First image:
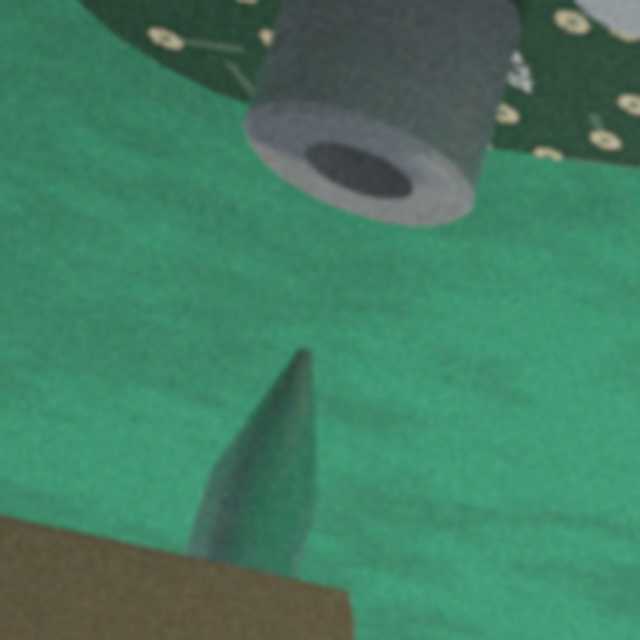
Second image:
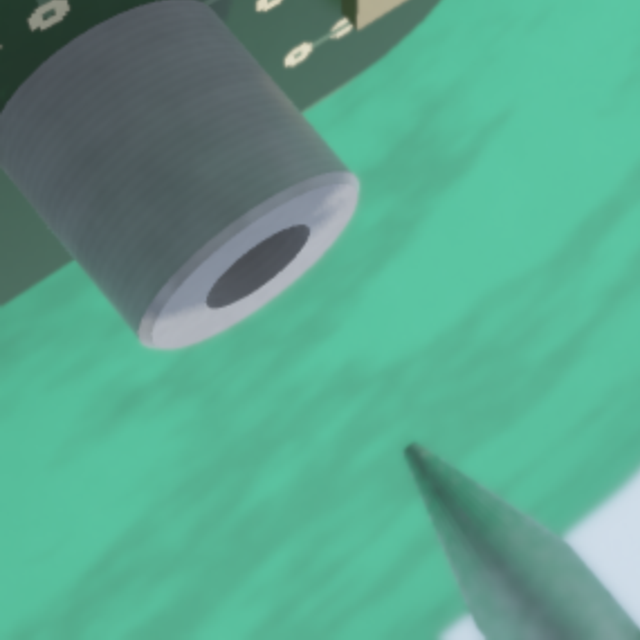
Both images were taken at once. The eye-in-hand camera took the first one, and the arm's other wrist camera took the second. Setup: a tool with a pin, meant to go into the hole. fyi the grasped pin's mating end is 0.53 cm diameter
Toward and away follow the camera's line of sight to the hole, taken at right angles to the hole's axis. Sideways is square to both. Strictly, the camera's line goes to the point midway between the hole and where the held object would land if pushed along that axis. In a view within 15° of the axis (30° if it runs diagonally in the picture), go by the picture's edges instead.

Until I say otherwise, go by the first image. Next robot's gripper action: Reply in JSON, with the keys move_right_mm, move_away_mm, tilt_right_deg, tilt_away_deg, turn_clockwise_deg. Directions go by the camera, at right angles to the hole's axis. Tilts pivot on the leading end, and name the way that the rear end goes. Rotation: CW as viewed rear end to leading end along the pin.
{"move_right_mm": 0.0, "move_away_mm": 0.0, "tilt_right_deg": 0, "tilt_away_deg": 0, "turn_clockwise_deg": 0}
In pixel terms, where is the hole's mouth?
(359, 171)
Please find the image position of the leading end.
(305, 350)
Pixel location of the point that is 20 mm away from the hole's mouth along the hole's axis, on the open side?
(259, 506)
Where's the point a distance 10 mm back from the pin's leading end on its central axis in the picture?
(253, 523)
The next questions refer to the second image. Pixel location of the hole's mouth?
(259, 266)
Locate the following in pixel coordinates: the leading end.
(408, 446)
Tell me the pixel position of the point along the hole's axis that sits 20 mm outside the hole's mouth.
(538, 603)
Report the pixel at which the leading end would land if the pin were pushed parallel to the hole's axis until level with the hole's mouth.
(259, 266)
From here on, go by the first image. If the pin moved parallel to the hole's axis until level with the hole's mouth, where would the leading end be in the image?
(359, 171)
